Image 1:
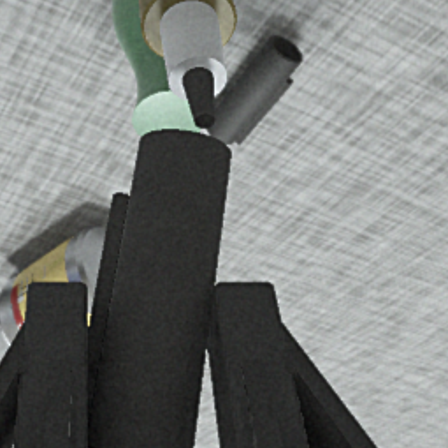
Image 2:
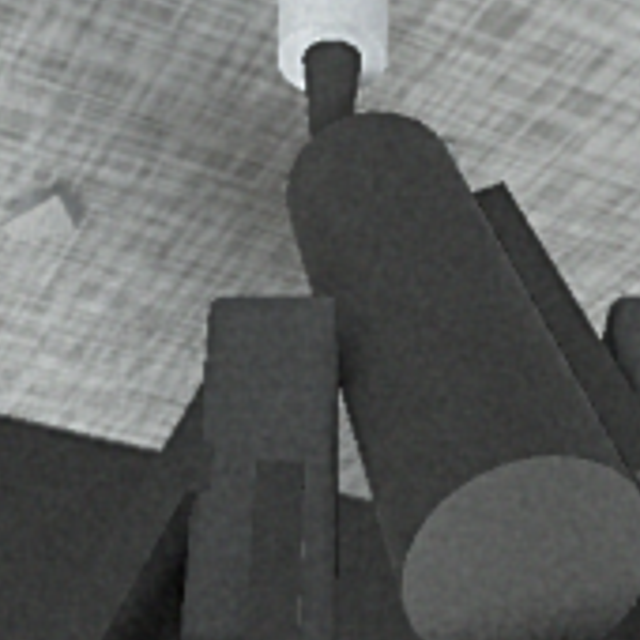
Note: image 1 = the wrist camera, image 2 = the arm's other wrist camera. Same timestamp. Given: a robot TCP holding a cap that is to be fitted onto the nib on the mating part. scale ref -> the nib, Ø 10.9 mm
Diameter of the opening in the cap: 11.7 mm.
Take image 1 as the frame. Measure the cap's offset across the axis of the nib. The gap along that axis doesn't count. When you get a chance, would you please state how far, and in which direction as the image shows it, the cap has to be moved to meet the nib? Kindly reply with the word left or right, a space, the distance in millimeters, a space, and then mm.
right 3.5 mm
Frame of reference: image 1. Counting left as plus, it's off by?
3.5 mm
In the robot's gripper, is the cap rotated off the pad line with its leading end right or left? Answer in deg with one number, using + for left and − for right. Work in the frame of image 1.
-11
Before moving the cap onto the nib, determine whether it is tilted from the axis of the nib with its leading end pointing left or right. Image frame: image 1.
Right
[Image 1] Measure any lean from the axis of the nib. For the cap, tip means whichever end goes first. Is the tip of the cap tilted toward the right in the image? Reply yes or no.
yes
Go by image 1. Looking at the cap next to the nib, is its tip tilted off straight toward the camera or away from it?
Its tip is tilted off toward the camera.
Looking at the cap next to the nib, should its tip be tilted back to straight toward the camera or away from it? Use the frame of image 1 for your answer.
Its tip should be tilted back away from the camera.
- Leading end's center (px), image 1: (185, 146)
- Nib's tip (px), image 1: (204, 121)
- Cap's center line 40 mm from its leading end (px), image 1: (142, 424)
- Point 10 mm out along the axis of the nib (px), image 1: (212, 168)
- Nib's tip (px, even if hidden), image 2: (330, 148)
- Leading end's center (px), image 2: (371, 188)
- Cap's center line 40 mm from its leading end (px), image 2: (509, 515)
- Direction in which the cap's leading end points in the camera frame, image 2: [-0.19, -0.34, 0.92]
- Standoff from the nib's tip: 4.8 mm
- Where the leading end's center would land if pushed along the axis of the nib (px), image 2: (370, 143)
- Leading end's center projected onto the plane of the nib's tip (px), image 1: (182, 124)
